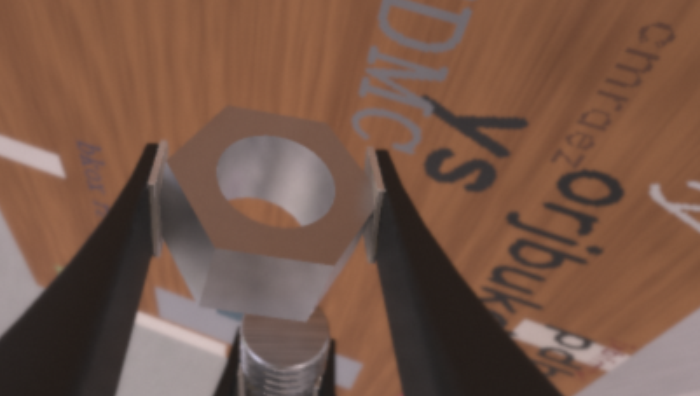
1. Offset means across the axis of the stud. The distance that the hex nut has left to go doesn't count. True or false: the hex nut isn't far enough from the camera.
False

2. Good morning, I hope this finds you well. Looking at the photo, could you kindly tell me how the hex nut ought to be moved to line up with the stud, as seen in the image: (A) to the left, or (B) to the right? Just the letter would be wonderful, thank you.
B

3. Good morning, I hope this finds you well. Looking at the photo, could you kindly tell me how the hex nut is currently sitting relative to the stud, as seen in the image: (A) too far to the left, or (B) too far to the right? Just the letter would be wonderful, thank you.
A

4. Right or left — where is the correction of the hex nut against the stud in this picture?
Right

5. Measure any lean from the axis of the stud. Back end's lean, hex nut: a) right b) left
a

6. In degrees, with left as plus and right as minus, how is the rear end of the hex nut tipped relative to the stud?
-12°
